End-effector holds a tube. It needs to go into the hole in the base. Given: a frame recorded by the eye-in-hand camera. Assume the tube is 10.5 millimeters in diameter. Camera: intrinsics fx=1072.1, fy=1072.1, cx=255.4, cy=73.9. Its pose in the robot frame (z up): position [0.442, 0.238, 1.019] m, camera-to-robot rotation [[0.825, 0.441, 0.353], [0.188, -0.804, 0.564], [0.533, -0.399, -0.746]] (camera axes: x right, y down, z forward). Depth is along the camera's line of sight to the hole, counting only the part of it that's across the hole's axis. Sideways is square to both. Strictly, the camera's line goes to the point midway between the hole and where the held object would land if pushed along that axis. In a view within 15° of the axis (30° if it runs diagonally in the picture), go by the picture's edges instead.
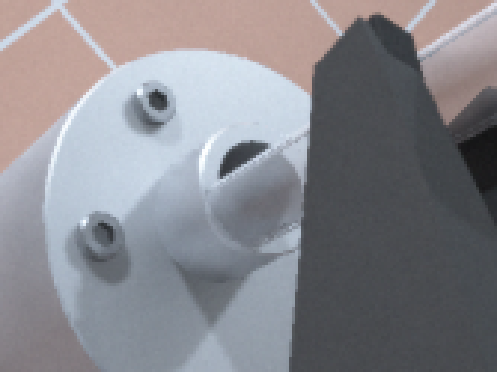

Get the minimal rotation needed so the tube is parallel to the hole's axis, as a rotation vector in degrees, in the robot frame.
[0, 0, 0]
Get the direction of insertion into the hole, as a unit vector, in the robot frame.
[0.00, 0.00, -1.00]
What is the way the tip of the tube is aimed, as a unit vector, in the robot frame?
[0.00, 0.00, -1.00]
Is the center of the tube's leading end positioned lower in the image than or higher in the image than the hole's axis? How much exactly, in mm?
1.6 mm lower
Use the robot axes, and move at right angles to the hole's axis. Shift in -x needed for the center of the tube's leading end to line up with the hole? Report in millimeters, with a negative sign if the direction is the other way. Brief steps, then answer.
Move down in the image ≈ -1.6 mm, along [0.76, -0.65, 0.00]
Move away from the camera ≈ 6.3 mm, along [0.65, 0.76, 0.00]
x: -1.6 × 0.76 + 6.3 × 0.65 = 2.9 mm
Answer: -2.9
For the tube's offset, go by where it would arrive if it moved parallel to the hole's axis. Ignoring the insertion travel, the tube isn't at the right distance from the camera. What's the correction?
Move it farther from the camera.
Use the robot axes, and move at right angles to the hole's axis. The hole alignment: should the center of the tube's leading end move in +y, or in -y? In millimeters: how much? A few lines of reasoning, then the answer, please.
Move down in the image ≈ -1.6 mm, along [0.76, -0.65, 0.00]
Move away from the camera ≈ 6.3 mm, along [0.65, 0.76, 0.00]
y: -1.6 × -0.65 + 6.3 × 0.76 = 5.8 mm
Answer: 5.8 mm +y
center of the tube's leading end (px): (239, 213)
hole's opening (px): (261, 187)
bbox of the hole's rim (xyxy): [218, 140, 302, 235]
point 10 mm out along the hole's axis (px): (302, 163)
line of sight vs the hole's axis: 39 deg
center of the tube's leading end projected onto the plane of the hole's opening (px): (236, 215)
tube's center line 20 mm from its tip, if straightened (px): (325, 163)
